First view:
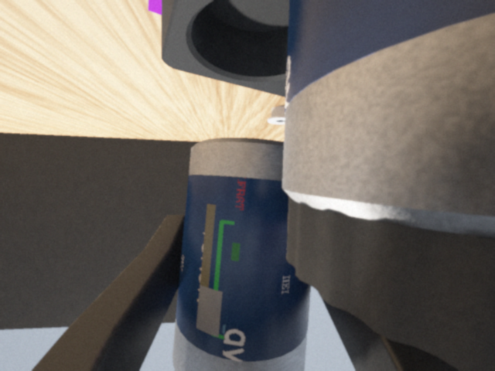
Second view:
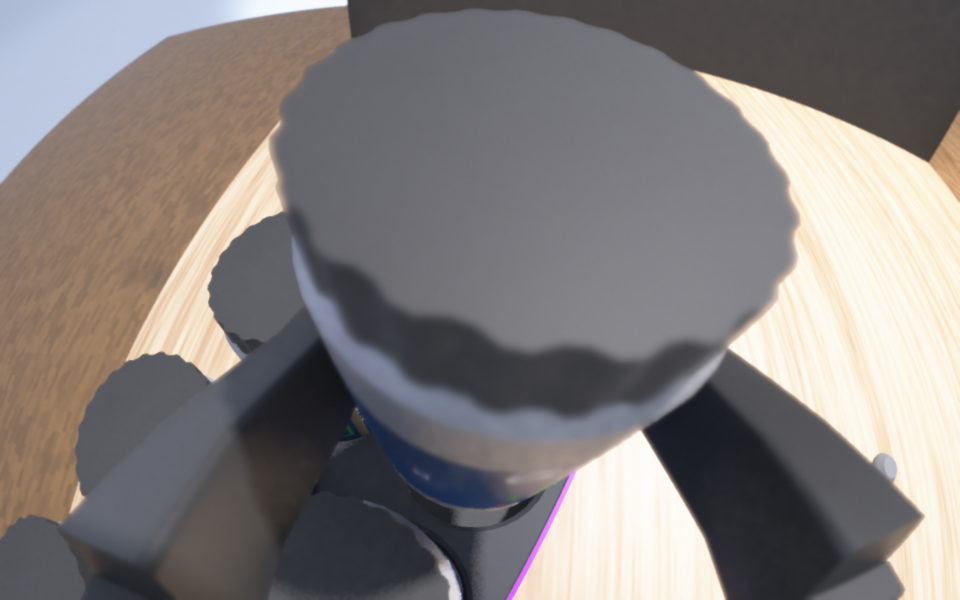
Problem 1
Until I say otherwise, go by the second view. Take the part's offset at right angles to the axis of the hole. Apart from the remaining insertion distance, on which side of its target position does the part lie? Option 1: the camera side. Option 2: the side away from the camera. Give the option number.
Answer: 1

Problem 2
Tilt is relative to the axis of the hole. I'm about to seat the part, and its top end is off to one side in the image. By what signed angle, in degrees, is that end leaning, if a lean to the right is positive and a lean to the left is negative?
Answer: 3°

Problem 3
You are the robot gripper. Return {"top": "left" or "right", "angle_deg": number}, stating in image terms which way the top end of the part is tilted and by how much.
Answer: {"top": "right", "angle_deg": 3}

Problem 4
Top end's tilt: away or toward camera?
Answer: toward

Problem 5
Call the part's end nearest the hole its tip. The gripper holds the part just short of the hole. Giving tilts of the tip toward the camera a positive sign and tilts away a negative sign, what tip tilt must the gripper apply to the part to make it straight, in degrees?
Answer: +4°
